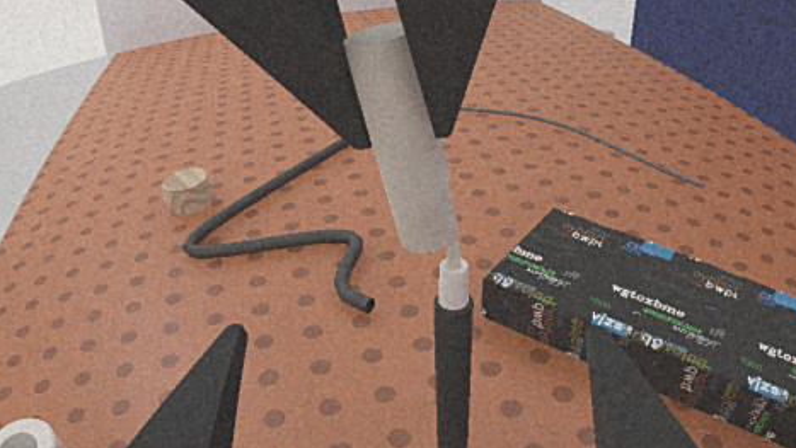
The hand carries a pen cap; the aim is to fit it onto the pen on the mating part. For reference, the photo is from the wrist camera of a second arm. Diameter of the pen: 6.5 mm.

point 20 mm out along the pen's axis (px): [454, 151]
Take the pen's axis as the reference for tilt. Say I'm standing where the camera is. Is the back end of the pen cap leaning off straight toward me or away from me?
Toward
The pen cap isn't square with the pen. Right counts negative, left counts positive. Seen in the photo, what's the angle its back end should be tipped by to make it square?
-11°
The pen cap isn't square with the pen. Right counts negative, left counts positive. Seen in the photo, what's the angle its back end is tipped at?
11°
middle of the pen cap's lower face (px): [429, 235]
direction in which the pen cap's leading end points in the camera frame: [0.18, 0.74, 0.64]
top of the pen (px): [453, 240]
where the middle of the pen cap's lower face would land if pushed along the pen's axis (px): [429, 240]
